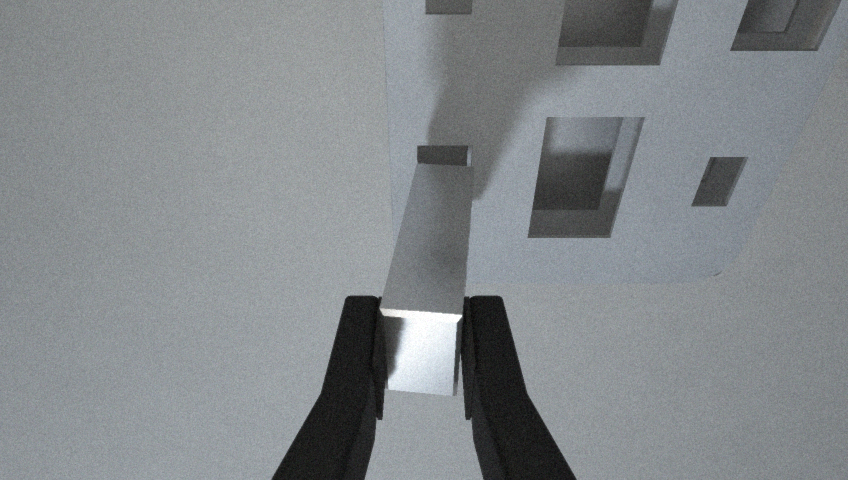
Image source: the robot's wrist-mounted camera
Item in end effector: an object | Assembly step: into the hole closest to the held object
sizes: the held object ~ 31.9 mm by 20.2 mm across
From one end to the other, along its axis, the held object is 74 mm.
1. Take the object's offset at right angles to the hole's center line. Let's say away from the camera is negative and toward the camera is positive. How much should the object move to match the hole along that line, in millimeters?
+1 mm
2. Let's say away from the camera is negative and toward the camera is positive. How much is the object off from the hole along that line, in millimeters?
-1 mm
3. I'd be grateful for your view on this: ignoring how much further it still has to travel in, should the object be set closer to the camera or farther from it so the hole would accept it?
closer
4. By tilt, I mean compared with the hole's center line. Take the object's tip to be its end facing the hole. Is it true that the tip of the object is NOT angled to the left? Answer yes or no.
yes
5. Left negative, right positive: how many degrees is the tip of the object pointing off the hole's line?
7°
